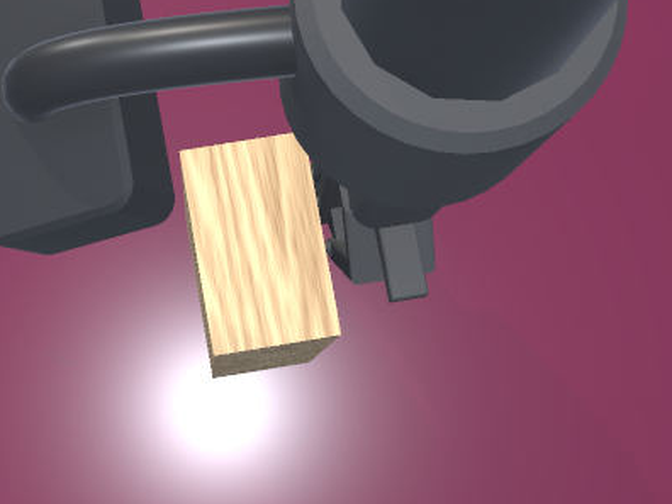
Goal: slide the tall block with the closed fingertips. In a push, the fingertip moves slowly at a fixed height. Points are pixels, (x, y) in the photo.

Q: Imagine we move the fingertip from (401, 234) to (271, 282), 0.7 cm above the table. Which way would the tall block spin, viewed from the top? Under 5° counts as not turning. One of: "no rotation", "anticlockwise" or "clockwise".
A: no rotation

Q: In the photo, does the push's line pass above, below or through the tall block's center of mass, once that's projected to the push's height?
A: Through it

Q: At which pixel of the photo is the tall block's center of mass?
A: (252, 270)
